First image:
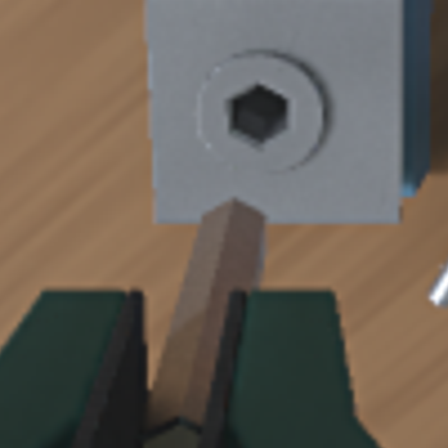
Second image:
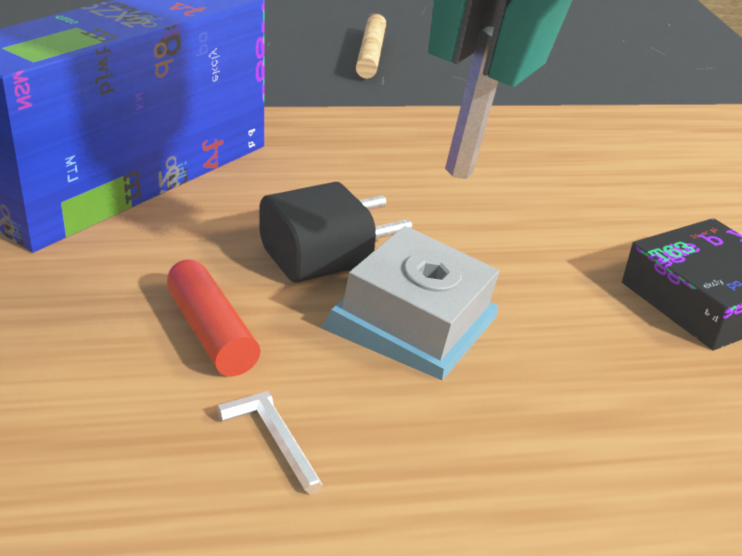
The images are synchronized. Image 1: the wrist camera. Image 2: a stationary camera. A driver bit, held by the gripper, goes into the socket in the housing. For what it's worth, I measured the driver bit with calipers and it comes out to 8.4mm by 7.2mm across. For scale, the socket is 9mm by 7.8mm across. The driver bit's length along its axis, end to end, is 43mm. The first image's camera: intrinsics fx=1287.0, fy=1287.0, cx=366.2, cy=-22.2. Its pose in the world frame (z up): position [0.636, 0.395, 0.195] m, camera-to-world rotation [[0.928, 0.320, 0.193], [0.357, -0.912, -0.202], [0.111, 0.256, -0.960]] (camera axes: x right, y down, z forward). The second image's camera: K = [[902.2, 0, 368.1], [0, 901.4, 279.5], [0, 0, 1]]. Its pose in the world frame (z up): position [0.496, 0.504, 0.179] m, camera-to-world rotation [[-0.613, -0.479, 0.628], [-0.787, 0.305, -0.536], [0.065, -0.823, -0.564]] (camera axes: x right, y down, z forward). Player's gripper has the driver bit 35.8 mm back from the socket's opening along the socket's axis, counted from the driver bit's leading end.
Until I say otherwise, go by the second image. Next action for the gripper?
It's lined up and straight, so slide it straight in.
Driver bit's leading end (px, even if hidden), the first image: (235, 229)
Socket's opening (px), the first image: (260, 116)
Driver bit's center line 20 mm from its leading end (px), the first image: (214, 318)
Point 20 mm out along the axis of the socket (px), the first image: (247, 173)
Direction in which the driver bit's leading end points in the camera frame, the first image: [0.00, -0.26, 0.97]
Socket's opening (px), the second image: (433, 269)
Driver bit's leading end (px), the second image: (458, 172)
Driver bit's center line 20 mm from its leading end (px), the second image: (474, 110)
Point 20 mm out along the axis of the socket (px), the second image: (446, 217)
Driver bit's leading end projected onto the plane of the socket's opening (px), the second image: (433, 269)
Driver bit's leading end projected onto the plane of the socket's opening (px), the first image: (260, 116)
